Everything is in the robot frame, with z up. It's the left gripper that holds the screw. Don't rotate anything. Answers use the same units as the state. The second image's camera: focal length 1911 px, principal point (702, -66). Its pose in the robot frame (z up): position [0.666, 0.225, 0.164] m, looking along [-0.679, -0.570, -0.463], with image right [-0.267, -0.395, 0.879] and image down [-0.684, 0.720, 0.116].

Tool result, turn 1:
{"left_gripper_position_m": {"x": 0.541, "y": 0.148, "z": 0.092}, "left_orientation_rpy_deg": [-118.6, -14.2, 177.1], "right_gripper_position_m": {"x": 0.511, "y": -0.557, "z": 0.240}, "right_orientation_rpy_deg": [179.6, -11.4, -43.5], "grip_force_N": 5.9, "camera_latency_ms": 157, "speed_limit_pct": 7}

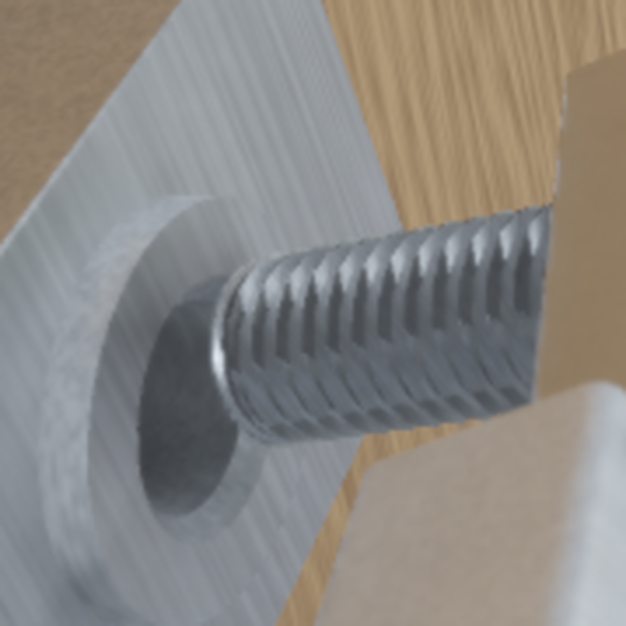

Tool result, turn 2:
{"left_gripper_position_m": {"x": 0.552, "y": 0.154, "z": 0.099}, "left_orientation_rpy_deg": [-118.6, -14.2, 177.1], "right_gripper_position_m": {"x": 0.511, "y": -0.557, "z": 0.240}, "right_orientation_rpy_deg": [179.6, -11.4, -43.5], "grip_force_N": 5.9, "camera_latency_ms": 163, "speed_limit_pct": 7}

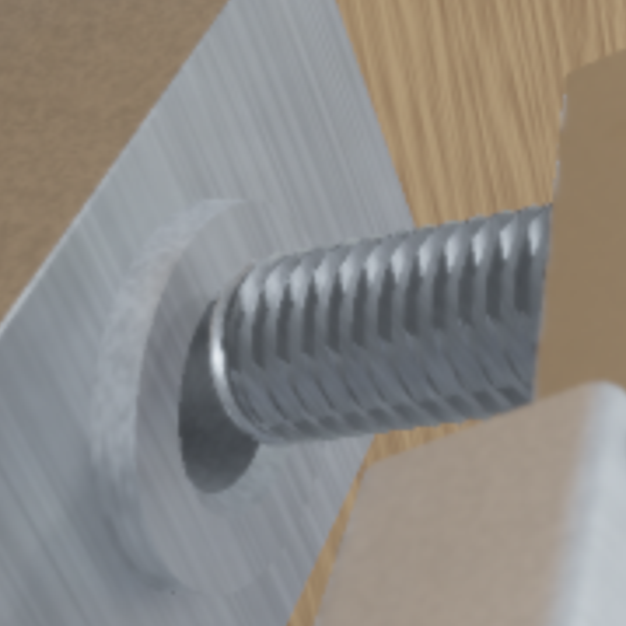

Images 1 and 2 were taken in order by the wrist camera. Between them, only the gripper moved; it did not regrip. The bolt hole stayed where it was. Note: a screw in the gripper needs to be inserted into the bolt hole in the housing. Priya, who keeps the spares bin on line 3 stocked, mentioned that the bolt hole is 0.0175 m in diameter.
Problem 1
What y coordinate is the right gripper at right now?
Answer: -0.557 m

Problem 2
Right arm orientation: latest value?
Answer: [179.6, -11.4, -43.5]

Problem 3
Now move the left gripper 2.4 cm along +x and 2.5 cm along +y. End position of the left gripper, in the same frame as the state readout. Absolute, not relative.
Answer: {"x": 0.576, "y": 0.179, "z": 0.099}
